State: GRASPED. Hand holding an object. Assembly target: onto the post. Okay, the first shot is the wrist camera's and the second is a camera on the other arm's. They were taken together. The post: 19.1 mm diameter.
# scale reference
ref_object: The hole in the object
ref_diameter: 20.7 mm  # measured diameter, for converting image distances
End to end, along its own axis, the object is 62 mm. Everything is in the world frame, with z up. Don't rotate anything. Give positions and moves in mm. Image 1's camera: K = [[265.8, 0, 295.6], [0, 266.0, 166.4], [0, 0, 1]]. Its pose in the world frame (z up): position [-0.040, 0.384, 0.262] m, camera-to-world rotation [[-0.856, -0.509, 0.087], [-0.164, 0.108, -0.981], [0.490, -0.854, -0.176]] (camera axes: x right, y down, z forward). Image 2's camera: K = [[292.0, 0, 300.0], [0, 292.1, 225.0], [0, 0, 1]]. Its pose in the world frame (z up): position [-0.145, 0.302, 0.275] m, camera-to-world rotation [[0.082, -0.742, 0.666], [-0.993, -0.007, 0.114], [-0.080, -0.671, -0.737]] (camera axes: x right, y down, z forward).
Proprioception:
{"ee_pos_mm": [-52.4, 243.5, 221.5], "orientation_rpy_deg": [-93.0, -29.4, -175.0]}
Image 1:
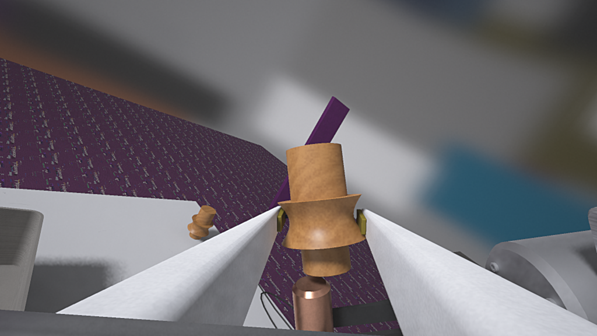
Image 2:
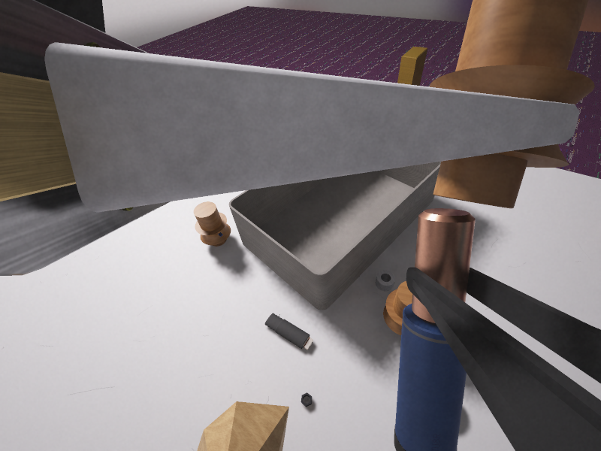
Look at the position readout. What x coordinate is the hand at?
-52.4
